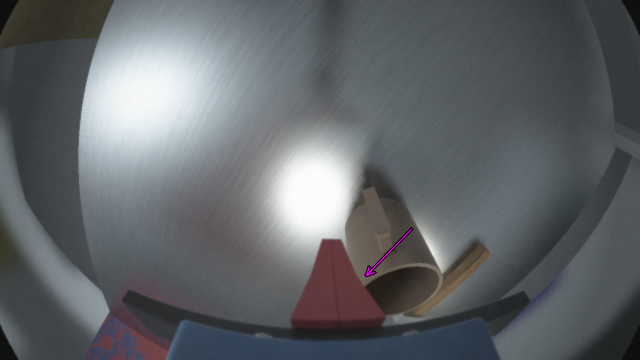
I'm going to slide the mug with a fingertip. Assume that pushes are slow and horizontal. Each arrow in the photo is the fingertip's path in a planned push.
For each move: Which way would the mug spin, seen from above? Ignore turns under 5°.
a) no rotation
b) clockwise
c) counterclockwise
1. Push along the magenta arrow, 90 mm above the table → c
